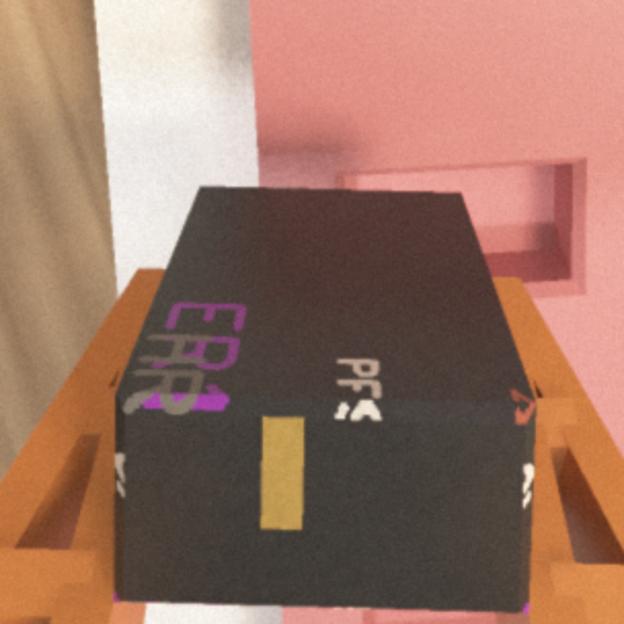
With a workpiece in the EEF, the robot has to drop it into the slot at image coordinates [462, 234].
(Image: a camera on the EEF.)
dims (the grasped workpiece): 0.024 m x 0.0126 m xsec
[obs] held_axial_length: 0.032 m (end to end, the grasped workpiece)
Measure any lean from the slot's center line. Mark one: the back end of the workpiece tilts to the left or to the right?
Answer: left

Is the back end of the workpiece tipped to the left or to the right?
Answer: left

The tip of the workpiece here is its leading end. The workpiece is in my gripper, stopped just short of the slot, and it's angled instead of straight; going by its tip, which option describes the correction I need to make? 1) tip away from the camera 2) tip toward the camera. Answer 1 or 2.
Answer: 2

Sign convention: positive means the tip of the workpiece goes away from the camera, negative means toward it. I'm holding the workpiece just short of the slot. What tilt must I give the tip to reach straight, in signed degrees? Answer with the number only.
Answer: -6

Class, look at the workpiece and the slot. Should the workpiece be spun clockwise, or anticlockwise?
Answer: anticlockwise

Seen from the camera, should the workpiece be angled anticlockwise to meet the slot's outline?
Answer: Yes

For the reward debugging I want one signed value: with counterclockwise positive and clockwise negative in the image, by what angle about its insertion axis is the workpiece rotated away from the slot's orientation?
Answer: -4°

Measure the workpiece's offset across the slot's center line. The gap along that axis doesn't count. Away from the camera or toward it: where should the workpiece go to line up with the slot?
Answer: Away from it

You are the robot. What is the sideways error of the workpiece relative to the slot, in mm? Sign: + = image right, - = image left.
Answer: -13.5 mm

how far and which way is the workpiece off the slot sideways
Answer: 13.5 mm left
